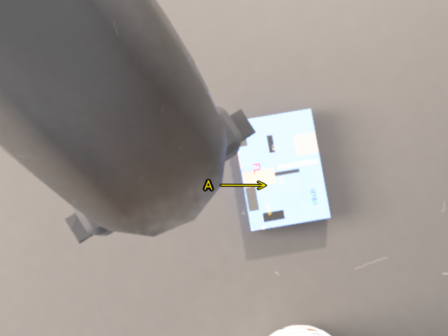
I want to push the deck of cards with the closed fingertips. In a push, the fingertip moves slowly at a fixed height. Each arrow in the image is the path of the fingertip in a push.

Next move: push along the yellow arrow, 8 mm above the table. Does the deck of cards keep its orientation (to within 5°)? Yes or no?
No
